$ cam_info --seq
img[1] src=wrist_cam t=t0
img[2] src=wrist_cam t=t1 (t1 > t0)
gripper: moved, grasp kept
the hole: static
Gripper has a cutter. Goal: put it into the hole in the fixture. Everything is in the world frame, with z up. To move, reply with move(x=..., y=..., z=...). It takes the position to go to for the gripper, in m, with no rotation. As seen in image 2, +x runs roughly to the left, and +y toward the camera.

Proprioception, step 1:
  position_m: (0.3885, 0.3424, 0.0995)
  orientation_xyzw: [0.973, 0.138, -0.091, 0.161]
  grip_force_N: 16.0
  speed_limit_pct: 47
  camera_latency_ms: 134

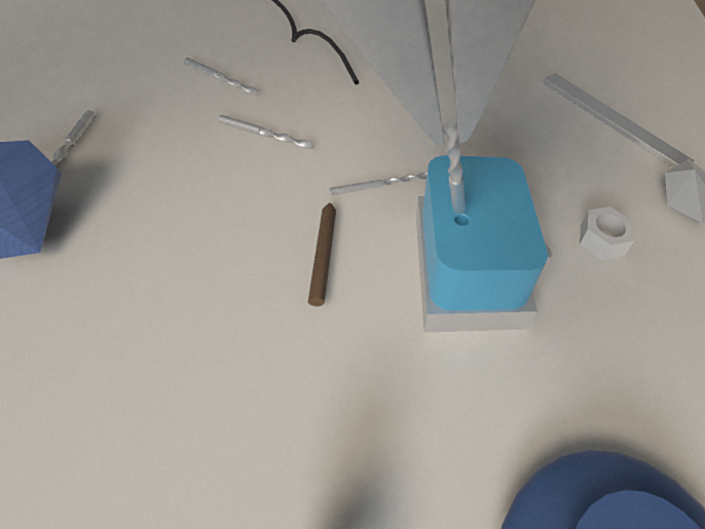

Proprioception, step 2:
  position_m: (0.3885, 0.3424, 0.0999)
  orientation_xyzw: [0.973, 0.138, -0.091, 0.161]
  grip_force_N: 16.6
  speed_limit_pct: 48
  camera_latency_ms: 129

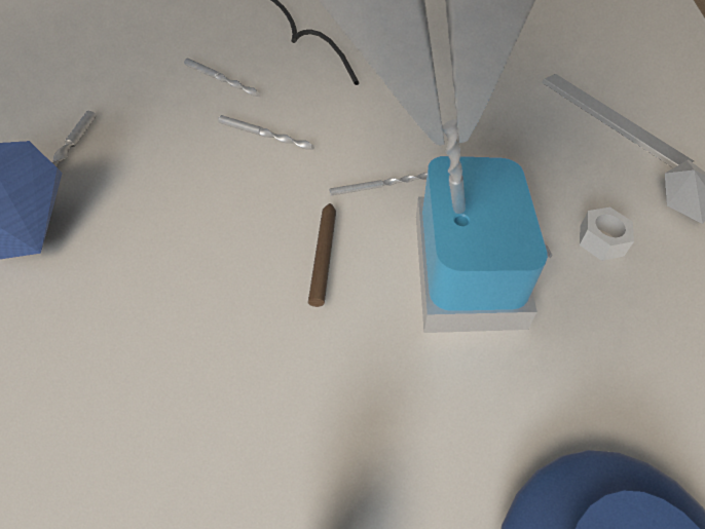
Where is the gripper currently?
(0.3885, 0.3424, 0.0999)
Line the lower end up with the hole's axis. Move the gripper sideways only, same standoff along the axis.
move(x=0.3865, y=0.3438, z=0.0999)
